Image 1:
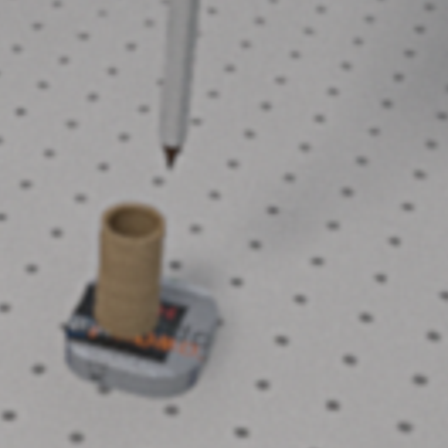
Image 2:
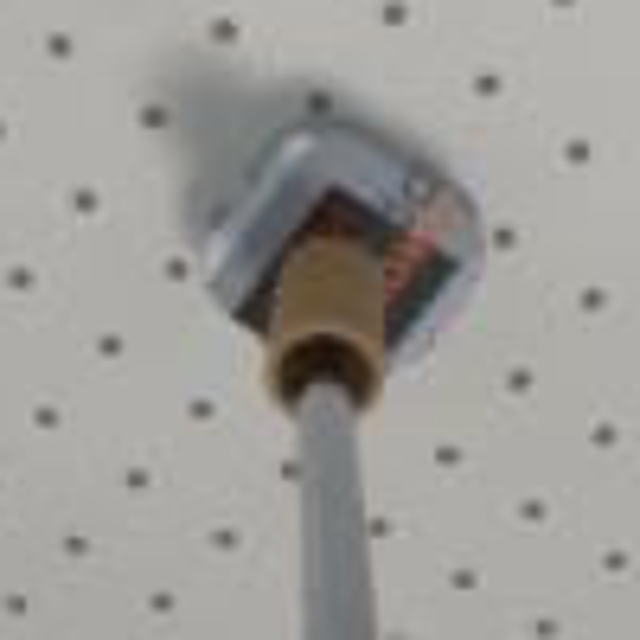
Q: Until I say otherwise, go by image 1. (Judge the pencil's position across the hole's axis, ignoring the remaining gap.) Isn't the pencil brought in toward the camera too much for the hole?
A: No
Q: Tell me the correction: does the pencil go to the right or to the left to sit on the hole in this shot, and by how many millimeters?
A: To the left, 8.3 millimeters
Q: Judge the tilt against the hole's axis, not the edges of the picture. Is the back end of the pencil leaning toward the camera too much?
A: Yes
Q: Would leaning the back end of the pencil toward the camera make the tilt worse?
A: Yes
